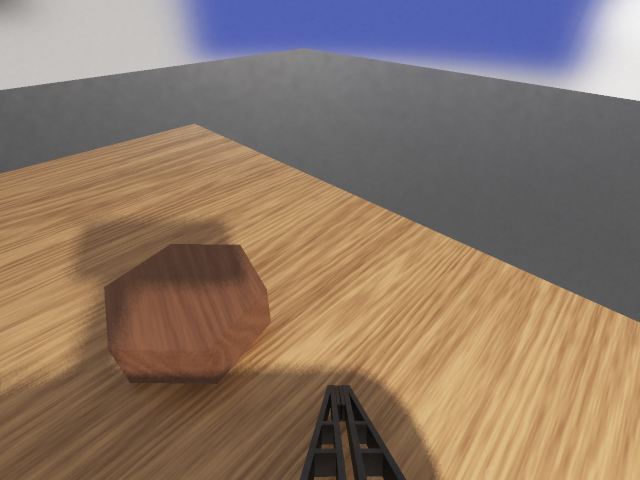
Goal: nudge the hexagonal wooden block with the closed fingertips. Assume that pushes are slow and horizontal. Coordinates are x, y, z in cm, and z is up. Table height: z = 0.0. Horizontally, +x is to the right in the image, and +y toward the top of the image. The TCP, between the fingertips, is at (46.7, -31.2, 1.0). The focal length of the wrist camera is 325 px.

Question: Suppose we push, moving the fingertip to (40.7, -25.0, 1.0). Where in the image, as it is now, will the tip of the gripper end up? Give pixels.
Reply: (230, 288)

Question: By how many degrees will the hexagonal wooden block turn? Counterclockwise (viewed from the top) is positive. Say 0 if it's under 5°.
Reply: 24
